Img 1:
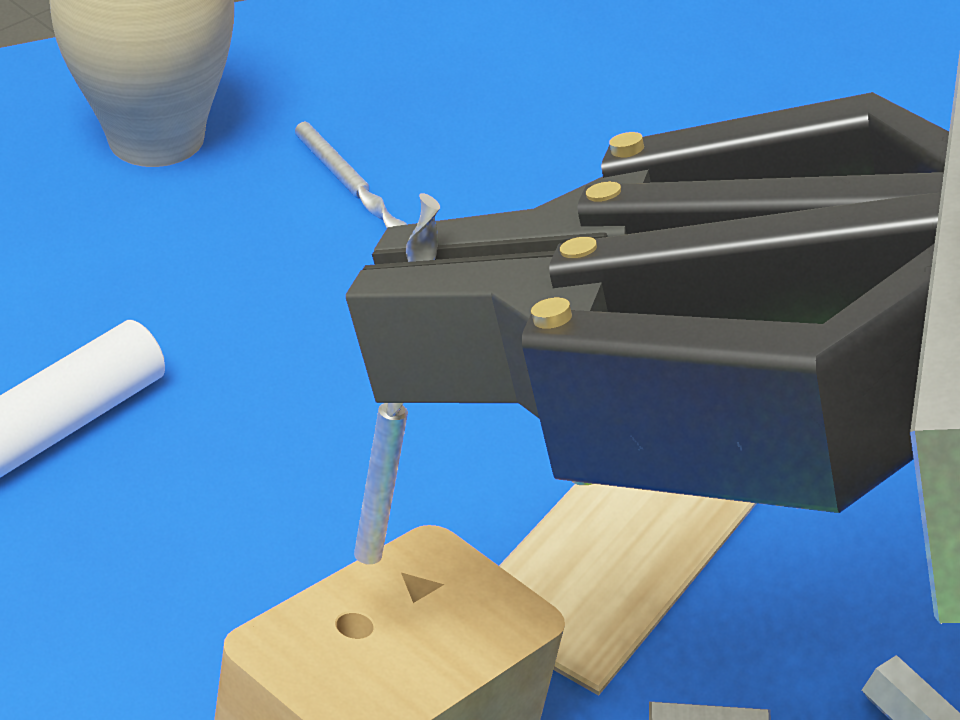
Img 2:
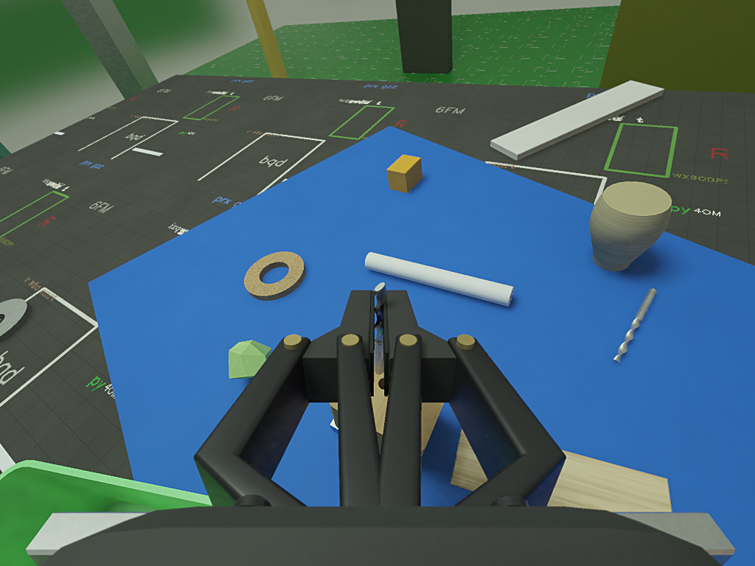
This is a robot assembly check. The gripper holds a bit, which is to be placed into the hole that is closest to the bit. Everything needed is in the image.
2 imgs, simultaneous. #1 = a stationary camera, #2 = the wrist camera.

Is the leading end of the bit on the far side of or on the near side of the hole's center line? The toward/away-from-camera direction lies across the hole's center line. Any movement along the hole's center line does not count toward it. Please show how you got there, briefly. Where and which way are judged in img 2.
Img 2: leading end at x=379, y=370, hole at x=384, y=383
Img 1: leading end at x=367, y=557, hole at x=355, y=624
Let g be the gap along the axis, d the offset away from img 2's camera, and s the offset to the right in img 2
s ≈ -2.7 mm
In img 2 it looks 5.3 mm out along the axis: 0.38 g + 0.93 d + 0.02 s = 5.3
In img 1 it looks 9.9 mm out along the axis: 0.74 g + 0.17 d + 0.65 s = 9.9
Solving: g = 15.9 mm, d = -0.7 mm
Answer: near side
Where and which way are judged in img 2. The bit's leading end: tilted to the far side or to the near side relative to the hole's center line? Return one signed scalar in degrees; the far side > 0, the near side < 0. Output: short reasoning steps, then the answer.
If it were straight, the bit would be seen about 24° from end-on
It's seen about 24° from end-on
Its back end leans 24 - 24 = 0°
Answer: 0
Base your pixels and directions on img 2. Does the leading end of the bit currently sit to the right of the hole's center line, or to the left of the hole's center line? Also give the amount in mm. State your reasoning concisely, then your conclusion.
Leading end at x=379, y=370, hole at x=384, y=383
Gap along the axis ≈ 16.0 mm
Pushed straight in, it lands at x=378, y=384
Its miss has a component of 5.8 px left
Scale that way ≈ 2.12 px/mm
Offset = 5.8 / 2.12 = 2.7 mm
Answer: left, 2.7 mm
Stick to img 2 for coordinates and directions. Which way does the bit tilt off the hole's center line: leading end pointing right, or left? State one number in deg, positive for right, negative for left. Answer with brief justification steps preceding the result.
Leading end at x=379, y=370
50 mm back along its center line: x=379, y=306
If it were straight, that would be at x=381, y=306
The difference has a component of 1.9 px left
At about 3.06 px/mm, that's 1.9 / 3.06 = 0.6 mm
Its back end leans asin(0.6 / 50) = 1° that way, so its leading end points right
Answer: 1
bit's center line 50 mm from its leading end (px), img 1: x=417, y=270
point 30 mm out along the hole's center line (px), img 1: x=382, y=470
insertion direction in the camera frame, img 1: [-0.17, 0.81, 0.56]
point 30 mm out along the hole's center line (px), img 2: x=386, y=354
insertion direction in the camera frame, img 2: [-0.01, 0.61, 0.79]
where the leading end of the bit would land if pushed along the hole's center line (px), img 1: x=353, y=637
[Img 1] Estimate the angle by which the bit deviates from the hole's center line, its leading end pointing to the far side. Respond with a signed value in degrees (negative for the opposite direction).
1
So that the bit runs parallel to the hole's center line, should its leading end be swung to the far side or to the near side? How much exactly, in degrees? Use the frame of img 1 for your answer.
near side, 1°
